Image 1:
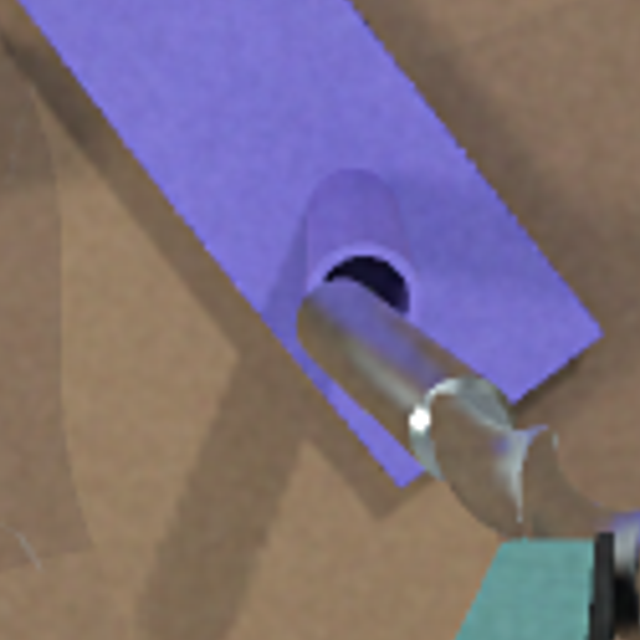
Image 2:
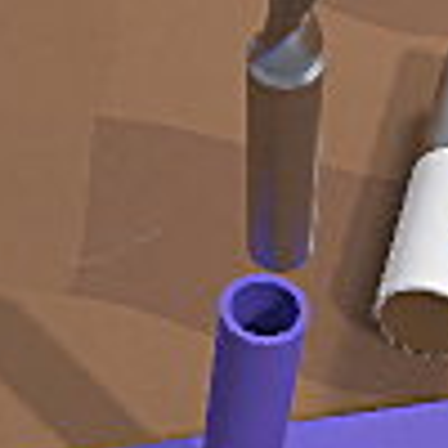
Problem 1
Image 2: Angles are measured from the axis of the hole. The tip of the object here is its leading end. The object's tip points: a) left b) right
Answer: b
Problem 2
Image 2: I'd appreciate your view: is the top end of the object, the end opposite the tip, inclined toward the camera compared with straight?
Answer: Yes
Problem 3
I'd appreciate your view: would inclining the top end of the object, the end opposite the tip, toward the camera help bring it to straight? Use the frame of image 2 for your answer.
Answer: No
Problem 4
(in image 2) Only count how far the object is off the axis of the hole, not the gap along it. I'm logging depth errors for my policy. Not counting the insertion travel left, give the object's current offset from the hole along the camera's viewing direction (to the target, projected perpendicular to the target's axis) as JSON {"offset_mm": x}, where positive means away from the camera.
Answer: {"offset_mm": 3}
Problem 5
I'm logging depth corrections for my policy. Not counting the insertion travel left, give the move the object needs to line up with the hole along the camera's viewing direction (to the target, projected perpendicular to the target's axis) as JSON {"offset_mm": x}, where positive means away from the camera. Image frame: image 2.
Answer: {"offset_mm": -3}
